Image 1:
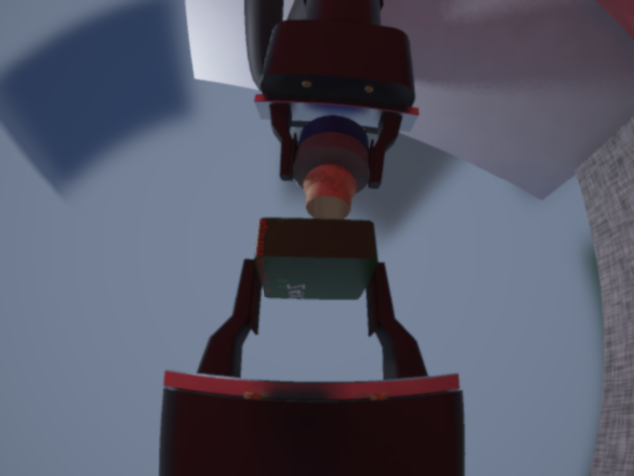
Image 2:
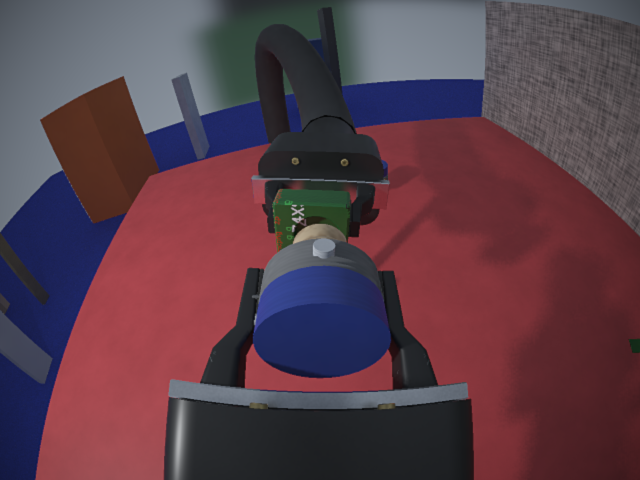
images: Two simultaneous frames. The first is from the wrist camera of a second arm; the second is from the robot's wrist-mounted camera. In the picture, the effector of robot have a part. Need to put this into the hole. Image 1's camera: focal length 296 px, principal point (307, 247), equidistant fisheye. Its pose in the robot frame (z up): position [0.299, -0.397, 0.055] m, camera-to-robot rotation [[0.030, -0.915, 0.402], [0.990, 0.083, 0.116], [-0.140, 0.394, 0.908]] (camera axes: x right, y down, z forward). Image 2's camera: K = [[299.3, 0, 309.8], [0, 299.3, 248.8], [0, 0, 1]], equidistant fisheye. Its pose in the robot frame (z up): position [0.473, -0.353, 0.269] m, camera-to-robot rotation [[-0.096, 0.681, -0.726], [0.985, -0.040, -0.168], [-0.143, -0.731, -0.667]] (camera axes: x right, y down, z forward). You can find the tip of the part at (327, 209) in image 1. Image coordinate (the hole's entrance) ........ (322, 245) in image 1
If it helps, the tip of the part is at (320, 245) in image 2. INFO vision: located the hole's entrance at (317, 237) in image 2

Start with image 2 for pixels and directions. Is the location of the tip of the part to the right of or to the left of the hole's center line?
right
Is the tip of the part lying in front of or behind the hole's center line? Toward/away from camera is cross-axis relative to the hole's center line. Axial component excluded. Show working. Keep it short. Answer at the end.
Image 2: tip at (320, 245), hole at (317, 237)
Image 1: tip at (327, 209), hole at (322, 245)
Let g be the gap along the axis, d the offset away from image 2's camera, and s the offset to the right in image 2
s ≈ 2.1 mm
In image 2 it looks 3.3 mm out along the axis: 0.58 g + 0.81 d - 0.01 s = 3.3
In image 1 it looks 18.3 mm out along the axis: 0.87 g + 0.49 d + 0.02 s = 18.3
Solving: g = 31.3 mm, d = -18.3 mm
Answer: in front
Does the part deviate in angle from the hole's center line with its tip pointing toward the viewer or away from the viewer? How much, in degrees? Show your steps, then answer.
If it were straight, the part would be seen about 37° from end-on
It's seen about 38° from end-on
Its rear end leans 38 - 37 = 1° away from the viewer, so its tip points toward the viewer
Answer: 1 deg toward
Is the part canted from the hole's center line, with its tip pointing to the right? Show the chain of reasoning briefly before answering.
Tip at (320, 245)
50 mm back along its center line: (321, 342)
If it were straight, that would be at (306, 340)
The difference has a component of 15.5 px to the right
At about 3.19 px/mm, that's 15.5 / 3.19 = 4.9 mm
Its rear end leans asin(4.9 / 50) = 6° that way, so its tip points to the left
Answer: no
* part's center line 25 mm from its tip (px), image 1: (331, 174)
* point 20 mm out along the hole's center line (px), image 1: (322, 205)
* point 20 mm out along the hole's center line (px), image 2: (313, 260)
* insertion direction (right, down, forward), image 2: [0.11, -0.61, 0.79]
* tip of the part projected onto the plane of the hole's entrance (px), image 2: (325, 209)
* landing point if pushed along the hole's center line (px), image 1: (329, 265)
